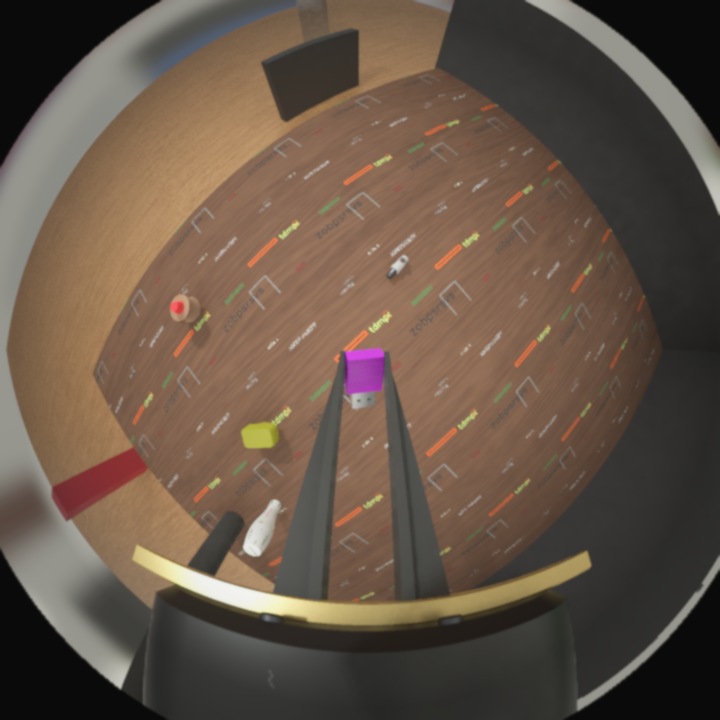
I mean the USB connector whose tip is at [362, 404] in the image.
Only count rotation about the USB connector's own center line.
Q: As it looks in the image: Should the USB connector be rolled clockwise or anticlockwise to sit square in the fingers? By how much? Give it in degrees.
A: clockwise, 13.2°
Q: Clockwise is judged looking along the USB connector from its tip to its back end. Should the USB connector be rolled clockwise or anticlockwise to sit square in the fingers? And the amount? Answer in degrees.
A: anticlockwise, 13.2°
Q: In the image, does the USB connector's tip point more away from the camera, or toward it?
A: away
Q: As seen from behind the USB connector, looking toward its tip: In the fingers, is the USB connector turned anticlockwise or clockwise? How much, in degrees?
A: anticlockwise, 13.2°
